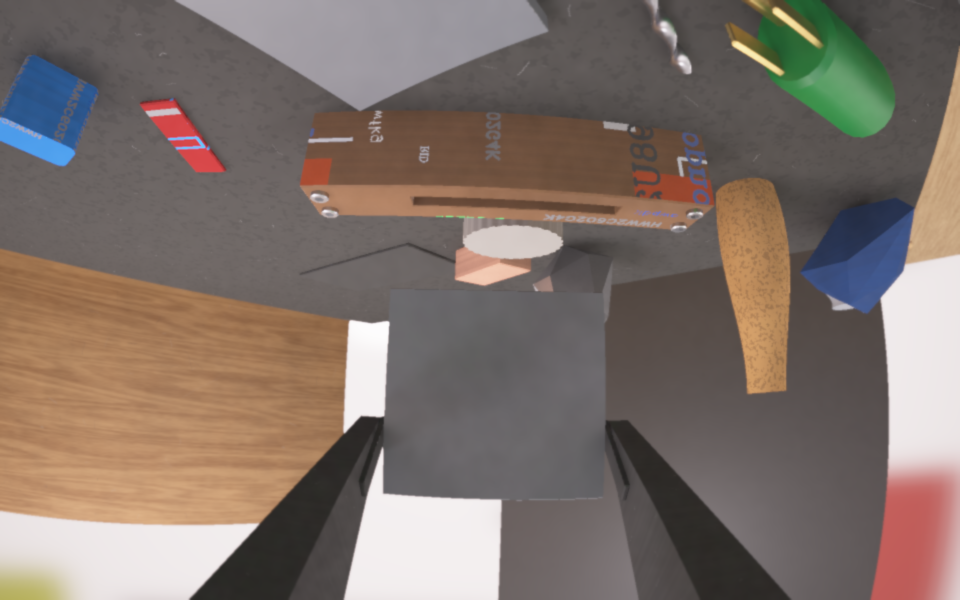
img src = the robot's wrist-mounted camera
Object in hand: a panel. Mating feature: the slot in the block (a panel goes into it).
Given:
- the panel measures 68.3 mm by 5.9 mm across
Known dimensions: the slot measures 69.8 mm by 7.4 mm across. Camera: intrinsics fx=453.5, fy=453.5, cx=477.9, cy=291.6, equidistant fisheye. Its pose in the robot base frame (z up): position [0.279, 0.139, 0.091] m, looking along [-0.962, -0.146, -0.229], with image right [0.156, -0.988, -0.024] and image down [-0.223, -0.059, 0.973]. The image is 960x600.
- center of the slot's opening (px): (517, 204)
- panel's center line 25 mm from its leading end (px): (496, 370)
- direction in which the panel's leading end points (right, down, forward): [0.02, -0.97, 0.23]
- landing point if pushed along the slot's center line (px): (498, 210)

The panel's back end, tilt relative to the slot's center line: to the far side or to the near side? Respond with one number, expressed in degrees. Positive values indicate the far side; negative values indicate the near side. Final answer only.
0

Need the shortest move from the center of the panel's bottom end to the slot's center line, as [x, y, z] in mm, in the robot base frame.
[5.7, -5.4, 0.0]

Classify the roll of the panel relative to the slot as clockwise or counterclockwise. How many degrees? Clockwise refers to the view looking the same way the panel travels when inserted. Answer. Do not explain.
3° counterclockwise

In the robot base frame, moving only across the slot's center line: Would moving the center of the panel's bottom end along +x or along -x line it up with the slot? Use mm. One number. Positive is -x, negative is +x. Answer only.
-6

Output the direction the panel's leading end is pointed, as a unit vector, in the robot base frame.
[0.00, 0.00, -1.00]

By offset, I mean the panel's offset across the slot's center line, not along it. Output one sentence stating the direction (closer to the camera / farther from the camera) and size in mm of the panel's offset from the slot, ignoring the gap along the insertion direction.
The panel is 4 mm farther from the camera.

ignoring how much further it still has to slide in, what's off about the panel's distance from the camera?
it's too far
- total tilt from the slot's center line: 0°
